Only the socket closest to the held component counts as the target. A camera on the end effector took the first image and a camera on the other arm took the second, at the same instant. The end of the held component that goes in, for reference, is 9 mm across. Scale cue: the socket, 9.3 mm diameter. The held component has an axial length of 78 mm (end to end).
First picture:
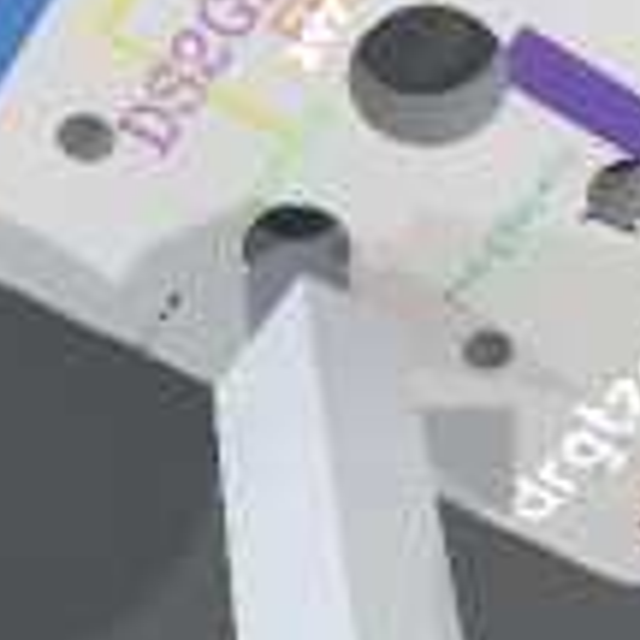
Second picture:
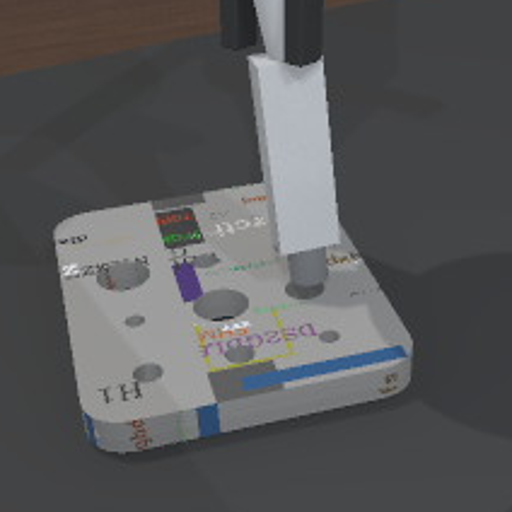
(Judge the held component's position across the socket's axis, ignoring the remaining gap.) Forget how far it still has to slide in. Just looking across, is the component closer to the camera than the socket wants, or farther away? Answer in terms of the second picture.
farther away
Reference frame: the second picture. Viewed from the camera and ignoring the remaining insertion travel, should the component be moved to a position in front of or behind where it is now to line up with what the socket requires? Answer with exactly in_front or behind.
in_front
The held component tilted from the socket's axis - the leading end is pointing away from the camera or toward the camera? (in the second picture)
toward
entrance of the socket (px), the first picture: [296, 249]
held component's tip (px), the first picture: [296, 283]
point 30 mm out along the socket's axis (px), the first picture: [293, 484]
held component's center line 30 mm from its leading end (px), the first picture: [331, 528]
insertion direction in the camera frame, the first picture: [-0.05, -0.71, 0.70]
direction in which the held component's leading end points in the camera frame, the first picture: [-0.15, -0.72, 0.68]
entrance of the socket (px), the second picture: [304, 288]
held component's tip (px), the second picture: [309, 277]
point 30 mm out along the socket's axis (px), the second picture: [298, 174]
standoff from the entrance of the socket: 2 mm
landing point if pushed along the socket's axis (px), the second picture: [309, 285]
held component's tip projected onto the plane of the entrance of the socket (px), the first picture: [297, 267]
